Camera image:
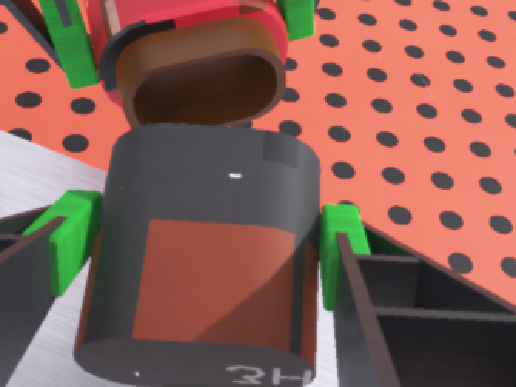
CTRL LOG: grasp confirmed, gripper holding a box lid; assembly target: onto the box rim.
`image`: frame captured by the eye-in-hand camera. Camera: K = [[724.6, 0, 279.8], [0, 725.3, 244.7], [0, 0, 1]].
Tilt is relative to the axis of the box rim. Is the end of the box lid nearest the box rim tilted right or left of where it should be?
right
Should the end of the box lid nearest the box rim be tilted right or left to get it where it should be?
left
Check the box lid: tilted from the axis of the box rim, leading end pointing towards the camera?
Yes
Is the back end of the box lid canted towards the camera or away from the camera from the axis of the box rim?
Away
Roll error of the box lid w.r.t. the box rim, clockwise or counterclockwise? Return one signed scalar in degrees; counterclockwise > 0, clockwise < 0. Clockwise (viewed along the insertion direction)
-4
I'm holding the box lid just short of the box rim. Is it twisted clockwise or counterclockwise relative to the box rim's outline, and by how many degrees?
Clockwise, 4 degrees.
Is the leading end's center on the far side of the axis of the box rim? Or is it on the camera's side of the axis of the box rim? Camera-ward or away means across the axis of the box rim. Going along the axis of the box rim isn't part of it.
Camera's side
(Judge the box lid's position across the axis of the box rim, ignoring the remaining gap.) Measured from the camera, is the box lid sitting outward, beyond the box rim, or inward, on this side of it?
Inward
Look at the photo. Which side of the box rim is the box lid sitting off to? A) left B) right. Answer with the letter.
A
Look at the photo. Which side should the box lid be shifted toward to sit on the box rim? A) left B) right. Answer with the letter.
B
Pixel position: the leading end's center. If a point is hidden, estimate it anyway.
x=217, y=165
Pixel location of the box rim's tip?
x=206, y=96
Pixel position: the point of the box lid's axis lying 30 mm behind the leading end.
x=198, y=341
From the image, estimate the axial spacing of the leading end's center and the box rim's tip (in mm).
18.5 mm
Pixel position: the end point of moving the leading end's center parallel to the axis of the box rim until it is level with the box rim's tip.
x=194, y=88
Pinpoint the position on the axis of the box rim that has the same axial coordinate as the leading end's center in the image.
x=230, y=172
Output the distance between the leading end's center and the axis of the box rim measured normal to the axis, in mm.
3.1 mm
